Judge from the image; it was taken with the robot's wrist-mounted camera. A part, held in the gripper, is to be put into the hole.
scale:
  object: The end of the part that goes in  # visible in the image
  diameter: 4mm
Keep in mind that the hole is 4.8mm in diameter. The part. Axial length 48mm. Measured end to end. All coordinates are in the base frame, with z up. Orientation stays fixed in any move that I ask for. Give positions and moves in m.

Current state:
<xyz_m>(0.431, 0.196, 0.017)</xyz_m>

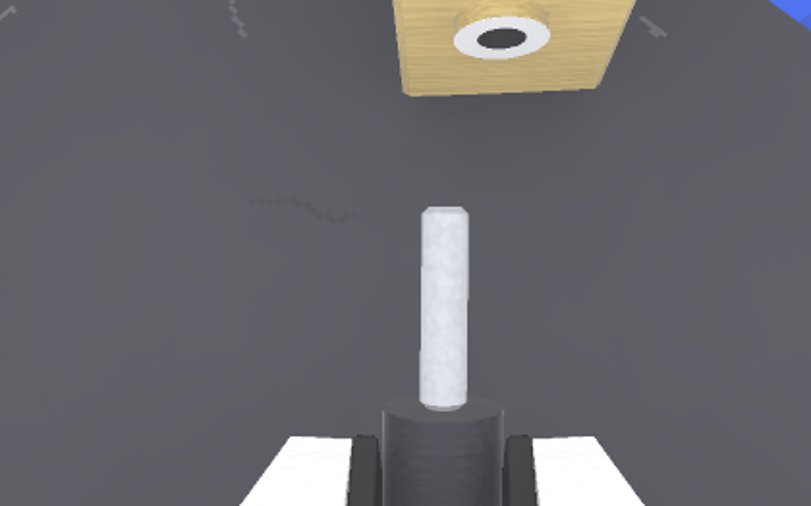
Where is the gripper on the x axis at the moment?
0.431 m
